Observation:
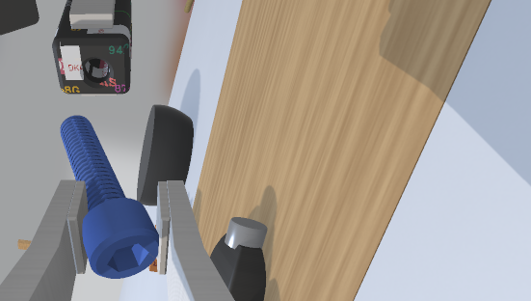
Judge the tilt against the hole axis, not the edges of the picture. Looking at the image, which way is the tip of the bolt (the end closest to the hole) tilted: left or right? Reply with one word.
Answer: left
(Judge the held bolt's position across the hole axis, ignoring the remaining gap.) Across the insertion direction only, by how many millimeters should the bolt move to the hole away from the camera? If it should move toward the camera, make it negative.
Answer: +9.1 mm
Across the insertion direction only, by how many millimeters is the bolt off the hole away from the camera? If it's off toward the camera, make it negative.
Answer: -9.1 mm
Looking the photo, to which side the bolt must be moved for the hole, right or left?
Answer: Right
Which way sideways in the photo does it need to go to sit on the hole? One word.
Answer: right
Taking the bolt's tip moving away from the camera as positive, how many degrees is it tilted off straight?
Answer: 11°
